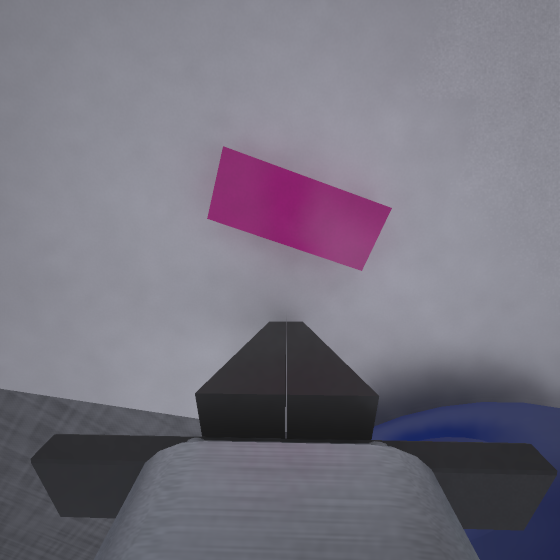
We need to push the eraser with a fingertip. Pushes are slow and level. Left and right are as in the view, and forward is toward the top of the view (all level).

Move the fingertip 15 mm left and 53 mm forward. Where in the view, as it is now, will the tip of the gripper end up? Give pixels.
[247, 210]

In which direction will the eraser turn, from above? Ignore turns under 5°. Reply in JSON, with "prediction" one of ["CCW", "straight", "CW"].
{"prediction": "CW"}

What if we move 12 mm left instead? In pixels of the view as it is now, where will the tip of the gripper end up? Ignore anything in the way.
[260, 331]
